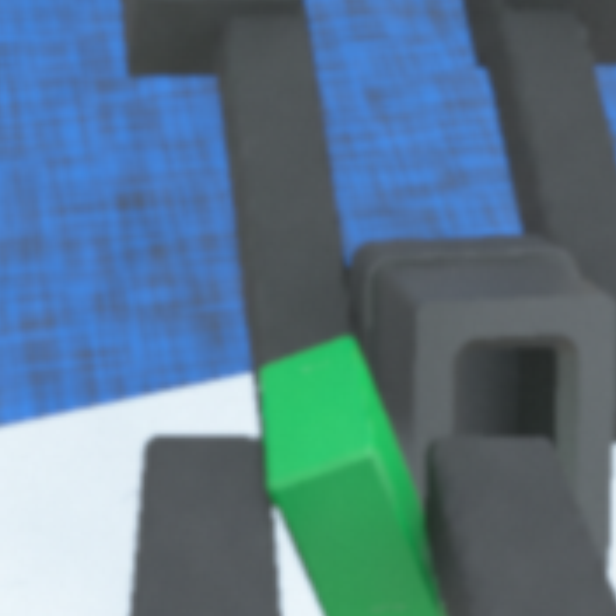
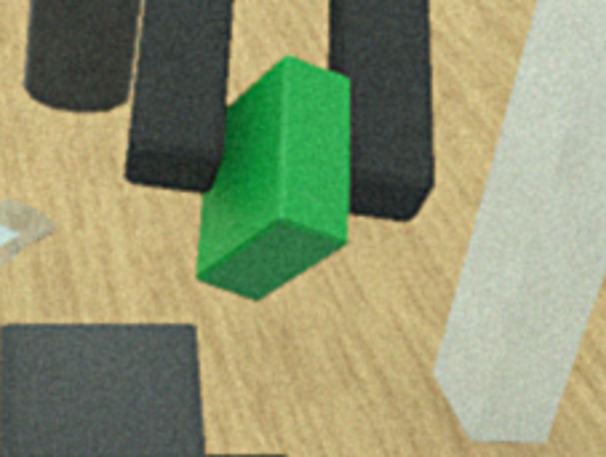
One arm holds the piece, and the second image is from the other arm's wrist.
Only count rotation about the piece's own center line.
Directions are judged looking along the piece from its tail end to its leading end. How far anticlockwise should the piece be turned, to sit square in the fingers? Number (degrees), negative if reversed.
-22
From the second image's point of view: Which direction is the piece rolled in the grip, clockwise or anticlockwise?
Clockwise
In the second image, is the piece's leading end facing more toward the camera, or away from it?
Toward
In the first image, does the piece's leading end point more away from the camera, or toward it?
Away
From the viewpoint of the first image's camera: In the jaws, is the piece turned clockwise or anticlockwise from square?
Anticlockwise
